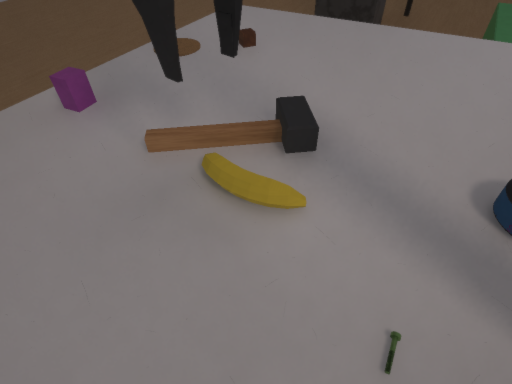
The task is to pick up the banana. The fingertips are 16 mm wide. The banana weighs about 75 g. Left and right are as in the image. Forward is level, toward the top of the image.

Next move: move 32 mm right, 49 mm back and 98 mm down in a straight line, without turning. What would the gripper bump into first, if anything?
Nothing
